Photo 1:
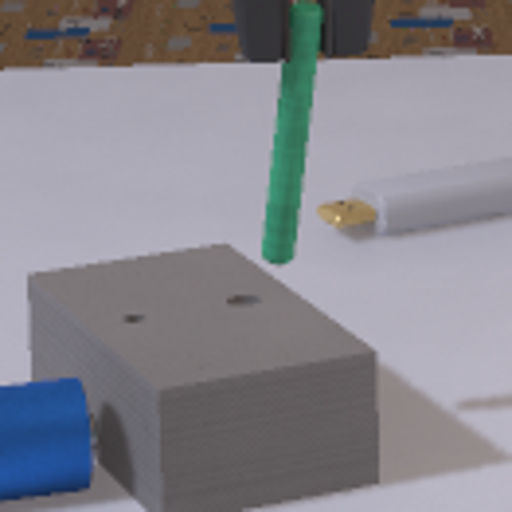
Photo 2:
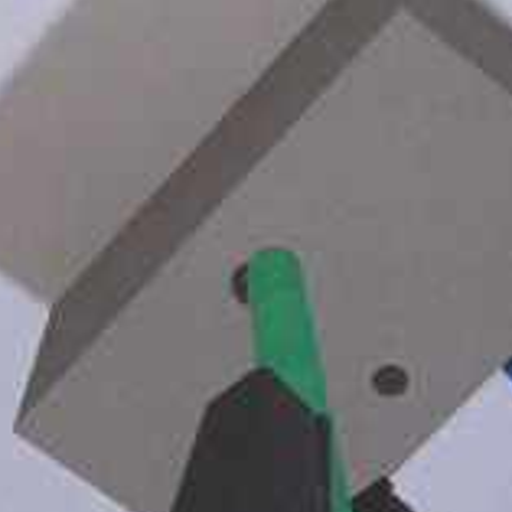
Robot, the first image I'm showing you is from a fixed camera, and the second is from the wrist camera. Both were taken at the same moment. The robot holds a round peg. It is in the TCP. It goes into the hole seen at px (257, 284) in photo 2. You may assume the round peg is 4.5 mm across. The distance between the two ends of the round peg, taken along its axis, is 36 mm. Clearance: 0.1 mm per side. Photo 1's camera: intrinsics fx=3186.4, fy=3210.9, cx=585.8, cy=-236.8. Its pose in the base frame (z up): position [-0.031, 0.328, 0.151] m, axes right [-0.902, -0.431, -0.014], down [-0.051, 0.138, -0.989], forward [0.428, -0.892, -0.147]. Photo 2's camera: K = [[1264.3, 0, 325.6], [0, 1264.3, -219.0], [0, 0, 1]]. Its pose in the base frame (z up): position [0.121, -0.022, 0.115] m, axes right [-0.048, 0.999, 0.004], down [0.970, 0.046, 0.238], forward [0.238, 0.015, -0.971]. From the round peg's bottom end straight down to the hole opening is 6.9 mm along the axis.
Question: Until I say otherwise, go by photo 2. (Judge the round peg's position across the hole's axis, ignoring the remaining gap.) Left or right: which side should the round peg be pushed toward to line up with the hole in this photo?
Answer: left
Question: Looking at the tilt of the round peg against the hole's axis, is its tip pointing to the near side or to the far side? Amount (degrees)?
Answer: 12° to the far side
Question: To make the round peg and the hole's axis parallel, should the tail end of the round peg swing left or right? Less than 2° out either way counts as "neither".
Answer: left
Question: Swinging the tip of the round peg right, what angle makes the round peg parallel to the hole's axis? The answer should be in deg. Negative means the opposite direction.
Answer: 5
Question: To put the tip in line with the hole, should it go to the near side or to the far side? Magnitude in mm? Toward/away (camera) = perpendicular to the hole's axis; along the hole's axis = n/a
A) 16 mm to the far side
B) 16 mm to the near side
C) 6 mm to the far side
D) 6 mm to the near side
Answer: C
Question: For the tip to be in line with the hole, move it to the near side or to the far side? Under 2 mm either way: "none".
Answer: far side
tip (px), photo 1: [277, 258]
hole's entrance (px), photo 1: [243, 300]
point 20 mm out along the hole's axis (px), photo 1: [239, 155]
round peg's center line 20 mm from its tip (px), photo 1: [292, 121]
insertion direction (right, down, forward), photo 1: [0.01, 0.99, 0.15]
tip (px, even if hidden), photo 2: [273, 270]
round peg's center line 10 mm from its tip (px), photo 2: [282, 327]
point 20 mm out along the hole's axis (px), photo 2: [243, 457]
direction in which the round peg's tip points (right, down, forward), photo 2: [-0.11, -0.04, 0.99]
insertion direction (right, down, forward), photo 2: [0.00, -0.24, 0.97]
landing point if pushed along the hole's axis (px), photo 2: [276, 220]
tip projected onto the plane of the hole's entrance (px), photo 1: [278, 309]
